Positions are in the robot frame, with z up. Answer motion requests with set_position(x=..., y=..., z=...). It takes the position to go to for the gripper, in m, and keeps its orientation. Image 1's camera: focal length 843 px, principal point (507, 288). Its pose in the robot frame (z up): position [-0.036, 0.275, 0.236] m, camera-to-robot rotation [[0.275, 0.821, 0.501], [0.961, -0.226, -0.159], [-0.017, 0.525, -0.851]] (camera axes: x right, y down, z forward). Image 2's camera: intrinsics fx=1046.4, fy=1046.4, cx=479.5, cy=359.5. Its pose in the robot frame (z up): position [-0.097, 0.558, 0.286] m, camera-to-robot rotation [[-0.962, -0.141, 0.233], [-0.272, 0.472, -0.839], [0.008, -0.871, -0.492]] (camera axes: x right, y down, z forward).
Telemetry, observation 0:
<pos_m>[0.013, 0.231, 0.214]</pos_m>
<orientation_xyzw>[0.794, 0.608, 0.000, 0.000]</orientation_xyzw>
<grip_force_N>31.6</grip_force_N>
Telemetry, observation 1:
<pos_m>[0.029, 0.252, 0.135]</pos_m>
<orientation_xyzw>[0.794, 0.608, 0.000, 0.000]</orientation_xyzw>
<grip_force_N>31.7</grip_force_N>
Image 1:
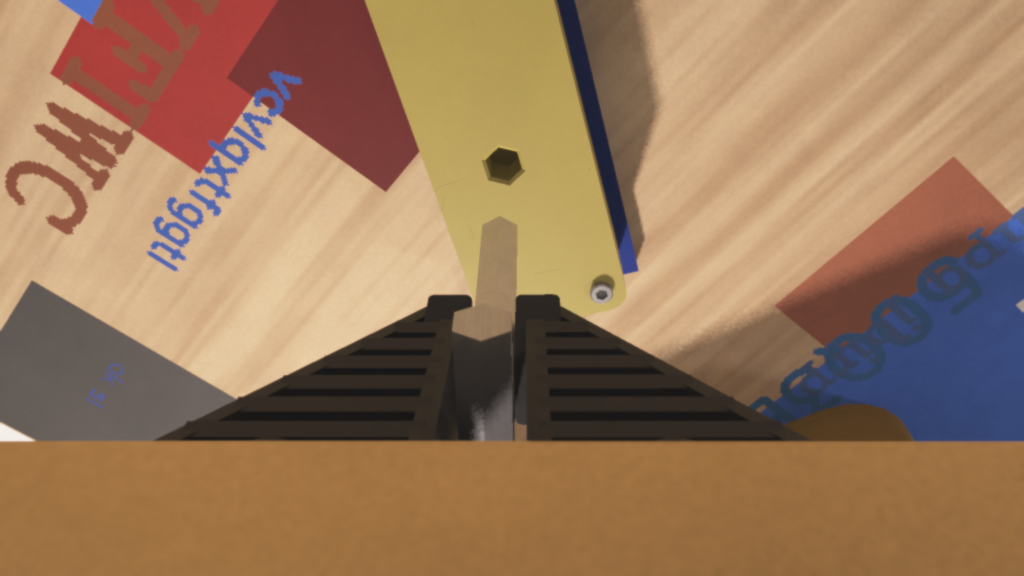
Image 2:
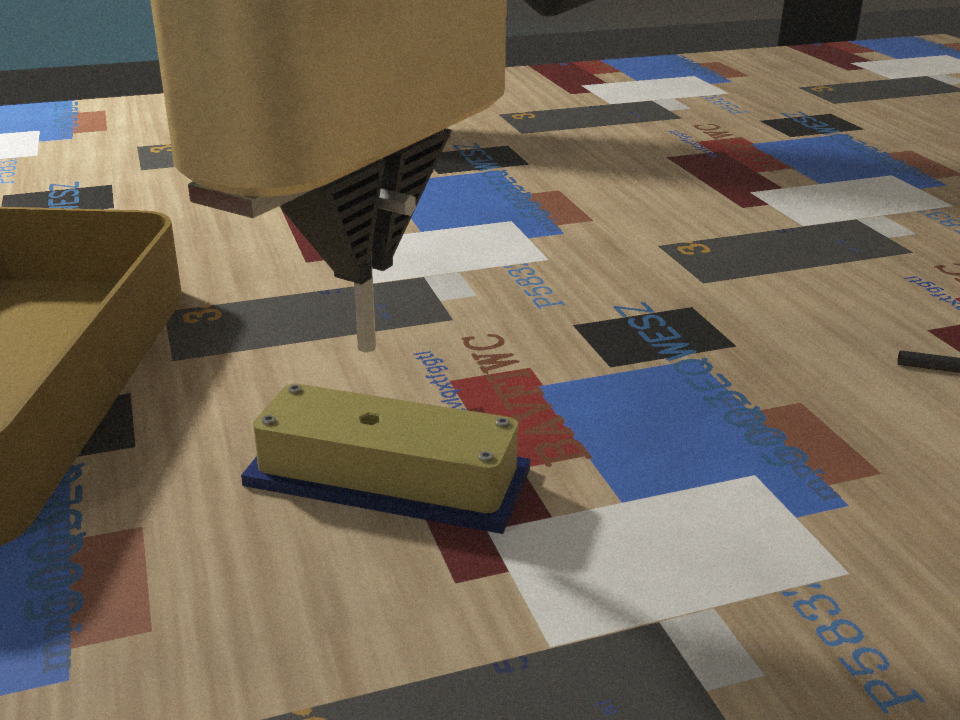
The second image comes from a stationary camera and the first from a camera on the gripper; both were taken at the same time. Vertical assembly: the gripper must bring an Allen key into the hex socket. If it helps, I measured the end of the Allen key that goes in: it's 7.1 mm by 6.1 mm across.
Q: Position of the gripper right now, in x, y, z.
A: [0.029, 0.252, 0.135]
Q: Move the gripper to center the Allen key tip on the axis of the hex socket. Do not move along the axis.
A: set_position(x=0.029, y=0.252, z=0.135)
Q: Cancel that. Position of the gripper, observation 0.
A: [0.013, 0.231, 0.214]
